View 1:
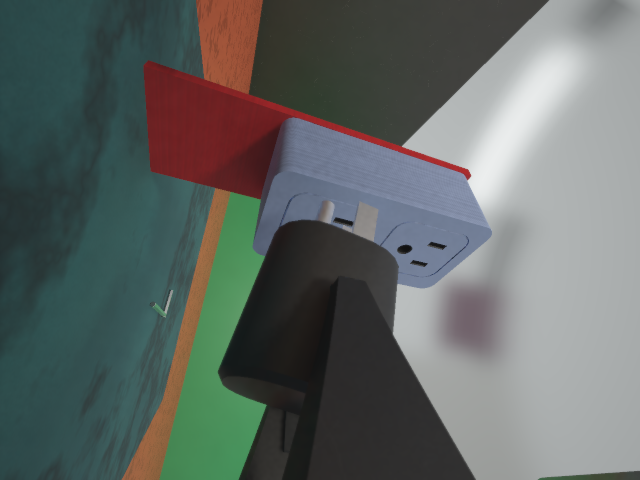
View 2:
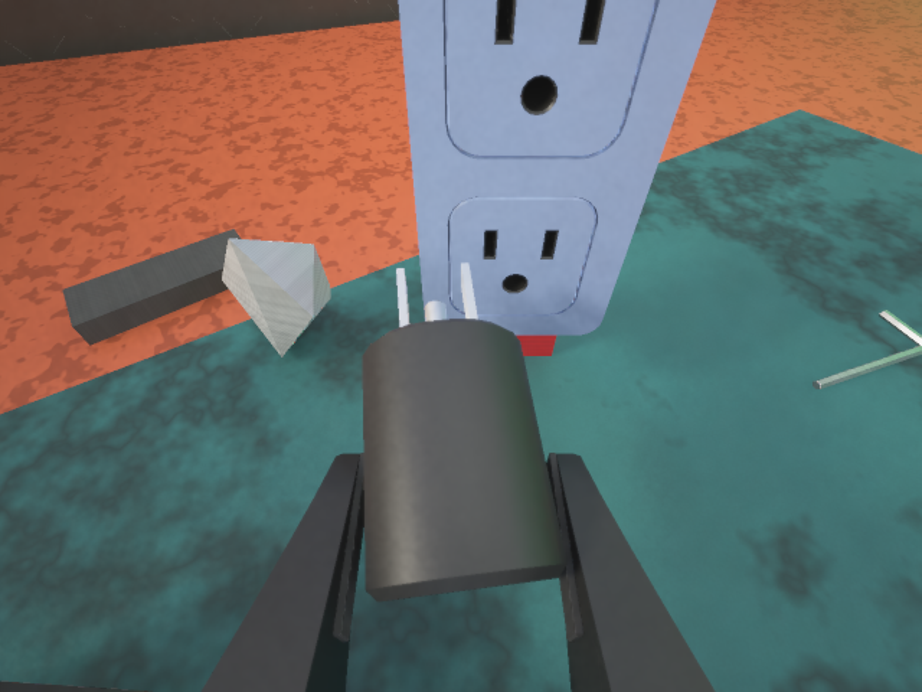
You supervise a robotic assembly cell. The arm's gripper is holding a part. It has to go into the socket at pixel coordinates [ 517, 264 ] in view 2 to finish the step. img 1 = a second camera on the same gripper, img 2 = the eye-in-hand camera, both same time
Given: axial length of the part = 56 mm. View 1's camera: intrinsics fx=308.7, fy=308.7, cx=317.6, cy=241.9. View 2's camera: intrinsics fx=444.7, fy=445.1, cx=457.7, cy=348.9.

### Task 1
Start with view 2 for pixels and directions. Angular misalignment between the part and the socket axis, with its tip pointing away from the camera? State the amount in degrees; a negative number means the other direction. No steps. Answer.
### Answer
-12
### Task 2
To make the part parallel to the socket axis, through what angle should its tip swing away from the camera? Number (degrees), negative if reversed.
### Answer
12
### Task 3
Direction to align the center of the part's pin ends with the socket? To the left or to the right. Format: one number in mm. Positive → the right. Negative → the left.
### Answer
18
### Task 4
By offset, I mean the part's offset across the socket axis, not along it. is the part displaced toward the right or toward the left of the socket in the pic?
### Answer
toward the left
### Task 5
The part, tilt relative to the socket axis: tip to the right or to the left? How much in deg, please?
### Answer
Left, 6°
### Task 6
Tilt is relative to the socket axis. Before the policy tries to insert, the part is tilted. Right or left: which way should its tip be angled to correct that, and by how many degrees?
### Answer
Right, 6 degrees
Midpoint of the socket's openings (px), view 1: (324, 229)
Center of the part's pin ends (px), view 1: (344, 211)
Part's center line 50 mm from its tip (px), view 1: (304, 373)
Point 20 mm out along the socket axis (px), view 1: (325, 273)
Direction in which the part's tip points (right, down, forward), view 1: [0.23, -0.77, 0.60]
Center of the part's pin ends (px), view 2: (434, 289)
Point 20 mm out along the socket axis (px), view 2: (526, 329)
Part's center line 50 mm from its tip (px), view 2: (462, 544)
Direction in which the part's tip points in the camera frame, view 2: [-0.12, -0.87, 0.48]
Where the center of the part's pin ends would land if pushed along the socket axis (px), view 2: (435, 264)
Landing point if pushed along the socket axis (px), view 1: (343, 194)
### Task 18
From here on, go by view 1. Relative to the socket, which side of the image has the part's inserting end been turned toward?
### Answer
Right
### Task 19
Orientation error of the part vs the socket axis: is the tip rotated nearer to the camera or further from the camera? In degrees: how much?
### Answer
Nearer, 1°
